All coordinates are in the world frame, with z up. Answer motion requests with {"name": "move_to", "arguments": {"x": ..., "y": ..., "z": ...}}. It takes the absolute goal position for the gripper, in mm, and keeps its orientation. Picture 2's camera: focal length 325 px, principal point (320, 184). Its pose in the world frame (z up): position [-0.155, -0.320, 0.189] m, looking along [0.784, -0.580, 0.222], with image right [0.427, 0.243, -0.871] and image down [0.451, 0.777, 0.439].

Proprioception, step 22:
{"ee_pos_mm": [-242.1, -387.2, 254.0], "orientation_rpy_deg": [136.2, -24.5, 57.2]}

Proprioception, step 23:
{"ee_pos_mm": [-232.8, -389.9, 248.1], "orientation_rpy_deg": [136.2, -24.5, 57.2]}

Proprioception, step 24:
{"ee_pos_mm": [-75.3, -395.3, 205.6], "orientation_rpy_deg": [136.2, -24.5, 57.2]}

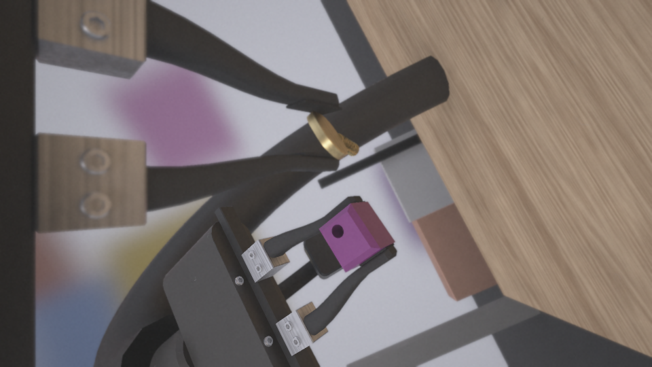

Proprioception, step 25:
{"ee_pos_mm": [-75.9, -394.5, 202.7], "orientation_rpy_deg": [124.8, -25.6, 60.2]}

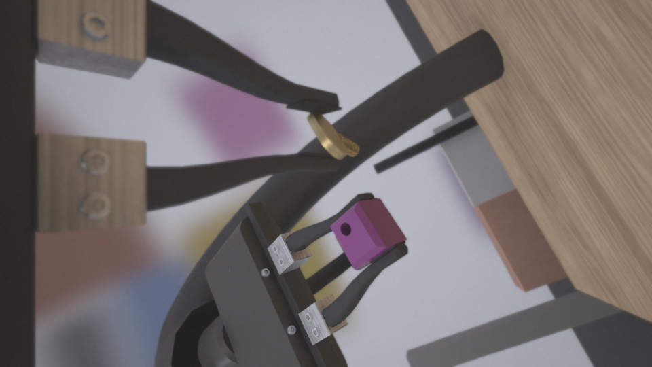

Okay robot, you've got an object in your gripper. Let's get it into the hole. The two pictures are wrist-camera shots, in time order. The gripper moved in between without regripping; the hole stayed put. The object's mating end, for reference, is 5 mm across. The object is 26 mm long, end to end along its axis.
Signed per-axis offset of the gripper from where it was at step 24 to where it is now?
[-0.6, 0.8, -2.9]
